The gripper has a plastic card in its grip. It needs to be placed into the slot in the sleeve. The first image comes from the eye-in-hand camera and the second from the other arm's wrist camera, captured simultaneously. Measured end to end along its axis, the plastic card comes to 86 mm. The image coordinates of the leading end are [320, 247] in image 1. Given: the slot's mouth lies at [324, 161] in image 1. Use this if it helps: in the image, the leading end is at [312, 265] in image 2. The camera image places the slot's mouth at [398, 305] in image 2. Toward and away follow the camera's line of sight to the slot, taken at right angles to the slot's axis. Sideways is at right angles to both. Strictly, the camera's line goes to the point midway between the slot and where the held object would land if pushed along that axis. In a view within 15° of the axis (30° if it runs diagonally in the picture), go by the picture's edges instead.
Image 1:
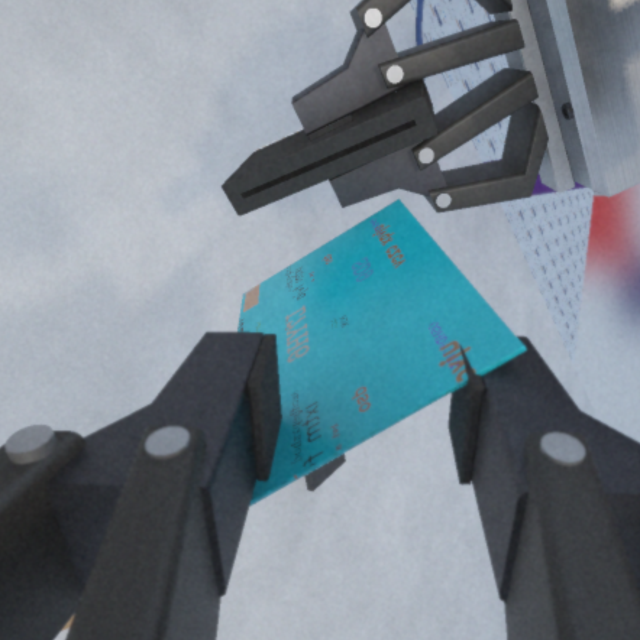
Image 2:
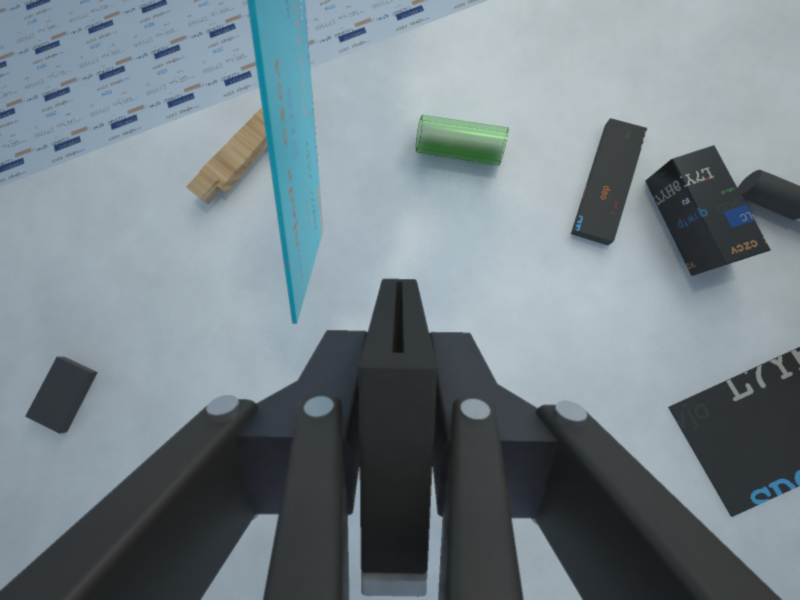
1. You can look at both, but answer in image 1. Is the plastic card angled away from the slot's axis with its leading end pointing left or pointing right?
Left

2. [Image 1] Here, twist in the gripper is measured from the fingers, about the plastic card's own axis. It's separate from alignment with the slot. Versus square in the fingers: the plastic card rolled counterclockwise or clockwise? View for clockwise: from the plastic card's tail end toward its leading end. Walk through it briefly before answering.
Across its leading end, its midline runs from [247, 292] to [395, 202]
Square in the fingers, that would run from [231, 251] to [405, 244]
So it's rolled about 31° counterclockwise
So: Counterclockwise

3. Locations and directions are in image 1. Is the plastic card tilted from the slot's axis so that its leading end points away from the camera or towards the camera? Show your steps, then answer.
Leading end at [320, 247]
50 mm back along its center line: [337, 326]
If it were straight, that would be at [284, 349]
The difference has a component of 36.0 px towards the camera
At about 3.85 px/mm, that's 36.0 / 3.85 = 9.4 mm
Its tail end leans asin(9.4 / 50) = 11° that way, so its leading end points away from the camera
So: Away

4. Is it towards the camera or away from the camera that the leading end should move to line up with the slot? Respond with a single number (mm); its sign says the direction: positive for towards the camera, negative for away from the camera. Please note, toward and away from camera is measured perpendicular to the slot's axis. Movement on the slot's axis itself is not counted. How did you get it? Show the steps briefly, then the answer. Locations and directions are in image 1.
Image 1: leading end at [320, 247], slot at [324, 161]
Image 2: leading end at [312, 265], slot at [398, 305]
Let g be the gap along the axis, d the offset away from image 1's camera, and s the offset to the right in image 1
s ≈ 8.4 mm
In image 1 it looks 22.6 mm out along the axis: 0.32 g + 0.94 d - 0.08 s = 22.6
In image 2 it looks 9.3 mm out along the axis: 0.97 g + 0.19 d - 0.17 s = 9.3
Solving: g = 6.7 mm, d = 22.5 mm
So: 22.5

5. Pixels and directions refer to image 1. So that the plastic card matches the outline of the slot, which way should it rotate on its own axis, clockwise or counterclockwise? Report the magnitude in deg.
6° clockwise

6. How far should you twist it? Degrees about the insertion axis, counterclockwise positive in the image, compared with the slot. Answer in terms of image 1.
-6
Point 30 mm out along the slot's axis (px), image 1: [305, 198]
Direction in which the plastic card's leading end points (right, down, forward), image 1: [-0.15, -0.40, 0.90]
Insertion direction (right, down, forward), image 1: [0.08, -0.50, 0.86]
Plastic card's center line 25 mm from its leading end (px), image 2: [301, 155]
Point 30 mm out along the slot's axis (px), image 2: [401, 160]
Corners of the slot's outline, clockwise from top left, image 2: [396, 281], [402, 281], [404, 351], [392, 351]
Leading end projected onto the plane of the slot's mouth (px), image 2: [313, 292]
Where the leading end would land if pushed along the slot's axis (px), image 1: [323, 238]
